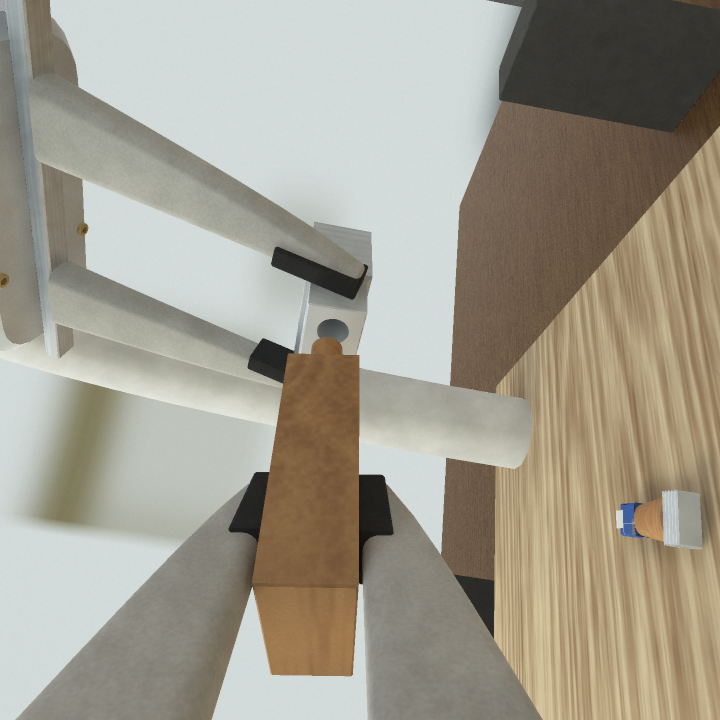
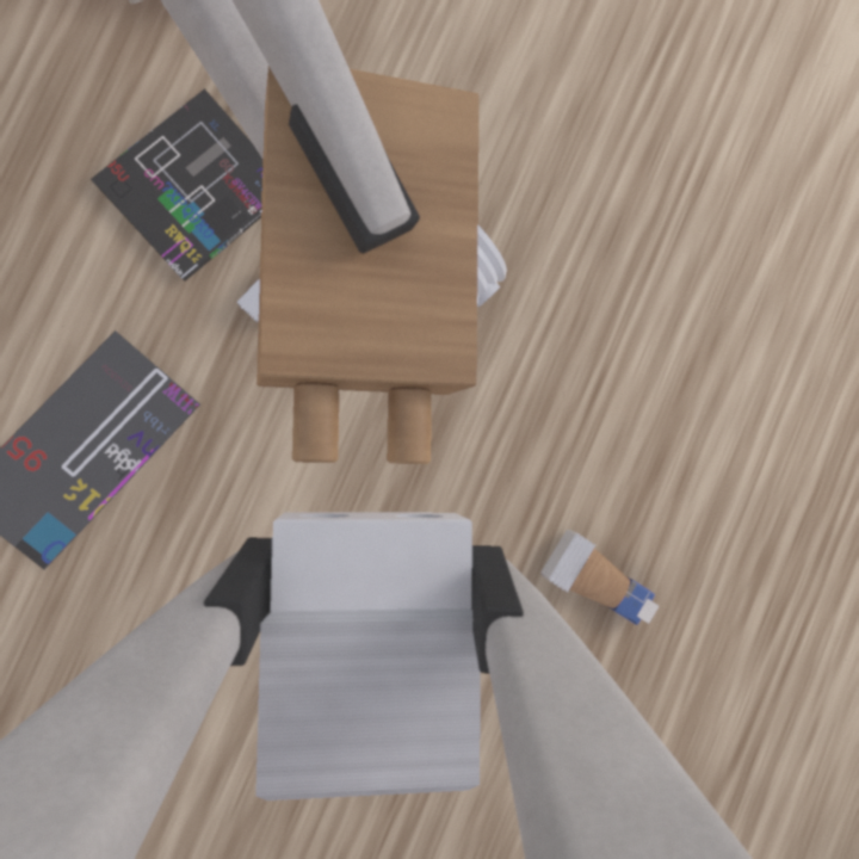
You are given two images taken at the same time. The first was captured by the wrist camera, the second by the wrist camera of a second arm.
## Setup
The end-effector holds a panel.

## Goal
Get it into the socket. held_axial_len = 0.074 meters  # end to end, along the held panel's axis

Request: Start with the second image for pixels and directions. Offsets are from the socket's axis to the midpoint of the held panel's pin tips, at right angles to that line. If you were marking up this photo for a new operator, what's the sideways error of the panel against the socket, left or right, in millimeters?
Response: Left, 2 mm
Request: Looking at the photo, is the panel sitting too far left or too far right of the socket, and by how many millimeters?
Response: Too far left, 2 mm
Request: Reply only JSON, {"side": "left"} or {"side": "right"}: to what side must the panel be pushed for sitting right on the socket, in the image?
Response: {"side": "right"}
